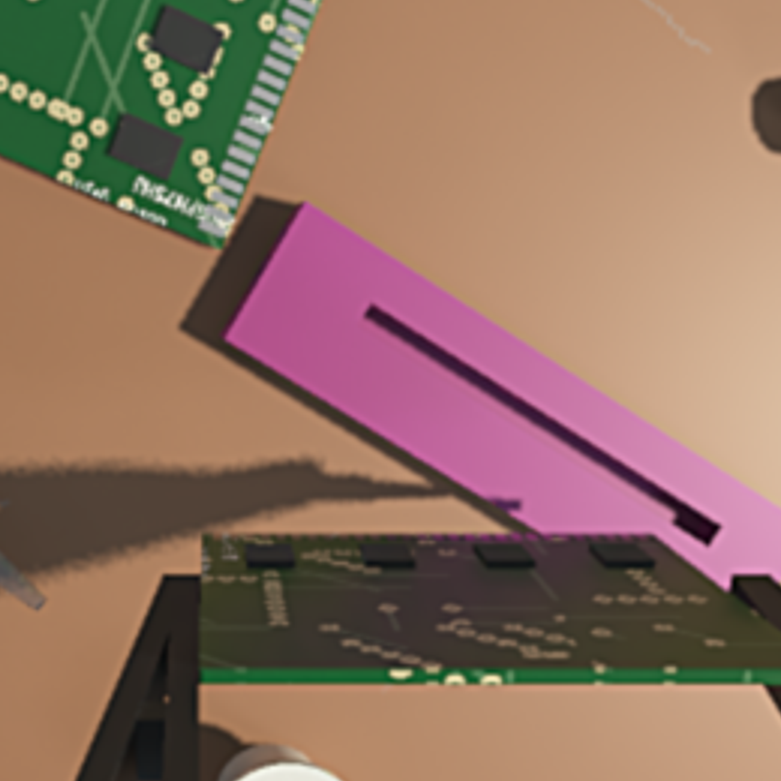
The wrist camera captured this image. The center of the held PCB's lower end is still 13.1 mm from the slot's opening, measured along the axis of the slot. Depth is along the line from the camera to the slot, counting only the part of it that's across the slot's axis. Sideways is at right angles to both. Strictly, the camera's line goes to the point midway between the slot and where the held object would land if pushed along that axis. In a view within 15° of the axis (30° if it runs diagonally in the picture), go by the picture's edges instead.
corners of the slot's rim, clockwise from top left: (371, 302), (723, 526), (708, 547), (356, 326)
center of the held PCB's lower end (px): (426, 538)
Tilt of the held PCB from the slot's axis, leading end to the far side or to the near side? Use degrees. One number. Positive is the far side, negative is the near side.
4
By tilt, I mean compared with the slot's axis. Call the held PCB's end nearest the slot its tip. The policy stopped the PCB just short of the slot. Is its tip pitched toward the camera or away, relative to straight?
Its tip is pitched away from the camera.
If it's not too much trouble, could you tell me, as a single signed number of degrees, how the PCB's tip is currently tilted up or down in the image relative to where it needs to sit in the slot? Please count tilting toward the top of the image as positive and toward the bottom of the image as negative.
+5°
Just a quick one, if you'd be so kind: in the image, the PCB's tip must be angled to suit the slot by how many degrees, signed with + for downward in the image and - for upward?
+5°
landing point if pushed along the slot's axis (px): (402, 520)
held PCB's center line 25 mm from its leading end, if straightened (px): (481, 580)
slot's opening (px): (545, 429)
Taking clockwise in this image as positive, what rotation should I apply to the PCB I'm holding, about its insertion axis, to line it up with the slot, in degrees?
+31°
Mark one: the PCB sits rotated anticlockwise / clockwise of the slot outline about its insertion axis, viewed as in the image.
anticlockwise
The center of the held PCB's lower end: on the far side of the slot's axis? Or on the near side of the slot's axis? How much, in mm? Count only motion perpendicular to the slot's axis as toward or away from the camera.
near side, 11.8 mm
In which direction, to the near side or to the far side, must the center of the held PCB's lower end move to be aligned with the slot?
far side
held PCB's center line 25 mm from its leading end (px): (459, 591)
